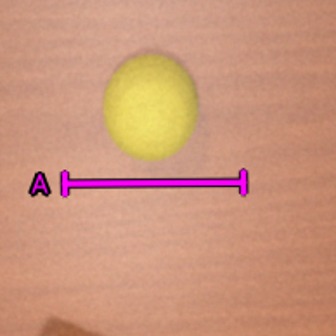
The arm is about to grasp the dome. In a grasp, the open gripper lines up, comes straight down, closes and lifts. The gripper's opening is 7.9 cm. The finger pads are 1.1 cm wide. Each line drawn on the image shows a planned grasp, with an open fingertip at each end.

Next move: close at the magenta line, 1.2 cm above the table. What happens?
The fingers miss it, and close on air.
